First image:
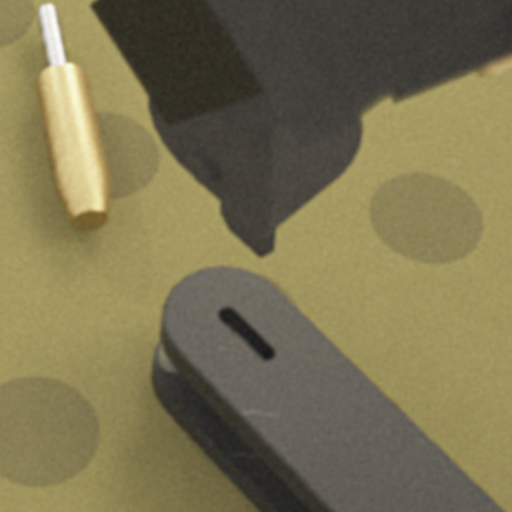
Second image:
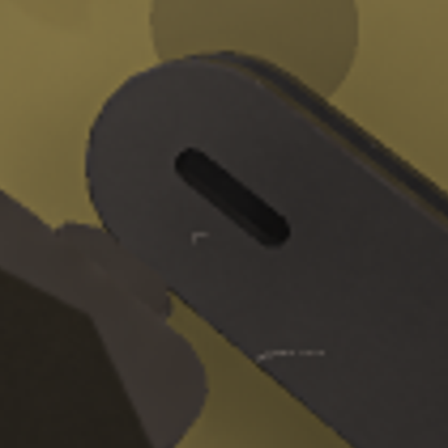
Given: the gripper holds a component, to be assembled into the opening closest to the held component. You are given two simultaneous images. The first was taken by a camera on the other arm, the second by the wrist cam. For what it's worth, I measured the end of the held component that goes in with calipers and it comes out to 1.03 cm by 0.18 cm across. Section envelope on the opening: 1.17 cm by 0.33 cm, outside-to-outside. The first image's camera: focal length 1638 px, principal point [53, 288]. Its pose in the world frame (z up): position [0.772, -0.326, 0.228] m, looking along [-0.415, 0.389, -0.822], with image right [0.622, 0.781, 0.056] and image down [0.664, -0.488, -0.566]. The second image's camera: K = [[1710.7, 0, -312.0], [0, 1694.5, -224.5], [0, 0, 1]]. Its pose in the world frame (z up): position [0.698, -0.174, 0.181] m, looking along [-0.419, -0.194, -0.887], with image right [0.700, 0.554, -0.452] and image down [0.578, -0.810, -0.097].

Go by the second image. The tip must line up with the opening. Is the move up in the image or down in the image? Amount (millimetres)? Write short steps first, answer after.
Tip at [128, 259], opening at [231, 197]
Gap along the axis ≈ 25.5 mm
Pushed straight in, it lands at [190, 216]
Its miss has a component of 21.1 px down in the image
Scale that way ≈ 11.14 px/mm
Offset = 21.1 / 11.14 = 1.9 mm
=> Up, 1.9 mm
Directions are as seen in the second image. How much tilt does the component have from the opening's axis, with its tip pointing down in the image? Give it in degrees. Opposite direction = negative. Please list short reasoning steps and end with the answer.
Tip at [128, 259]
10 mm back along its center line: [84, 296]
If it were straight, that would be at [97, 280]
The difference has a component of 17.0 px down in the image
At about 13.92 px/mm, that's 17.0 / 13.92 = 1.2 mm
Its rear end leans asin(1.2 / 10) = 7° that way, so its tip points up in the image
=> -7
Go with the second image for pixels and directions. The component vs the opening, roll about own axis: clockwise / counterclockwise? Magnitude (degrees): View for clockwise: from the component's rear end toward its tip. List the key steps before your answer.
Across its tip, its midline runs from [91, 229] to [165, 289]
Matched to the opening, that would run from [92, 228] to [164, 290]
So it's rolled about 2° counterclockwise
=> Counterclockwise, 2°
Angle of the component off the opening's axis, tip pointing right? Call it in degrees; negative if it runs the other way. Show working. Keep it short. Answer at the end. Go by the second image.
Tip at [128, 259]
10 mm back along its center line: [84, 296]
If it were straight, that would be at [97, 280]
The difference has a component of 13.8 px left
At about 13.7 px/mm, that's 13.8 / 13.7 = 1.0 mm
Its rear end leans asin(1.0 / 10) = 6° that way, so its tip points right
=> +6
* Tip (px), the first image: [246, 240]
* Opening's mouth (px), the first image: [246, 333]
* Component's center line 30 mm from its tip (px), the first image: [253, 118]
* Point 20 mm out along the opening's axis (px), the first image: [267, 258]
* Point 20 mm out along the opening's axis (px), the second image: [189, 228]
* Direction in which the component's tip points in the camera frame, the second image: [0.54, -0.03, 0.84]
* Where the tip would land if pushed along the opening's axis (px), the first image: [220, 338]
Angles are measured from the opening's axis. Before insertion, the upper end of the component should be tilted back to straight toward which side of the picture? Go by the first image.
Right
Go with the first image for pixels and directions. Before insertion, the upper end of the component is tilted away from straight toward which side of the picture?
Left
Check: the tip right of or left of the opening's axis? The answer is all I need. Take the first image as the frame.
Left
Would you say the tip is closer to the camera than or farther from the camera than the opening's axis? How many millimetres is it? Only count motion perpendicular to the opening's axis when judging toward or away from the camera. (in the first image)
Closer, 2.1 mm
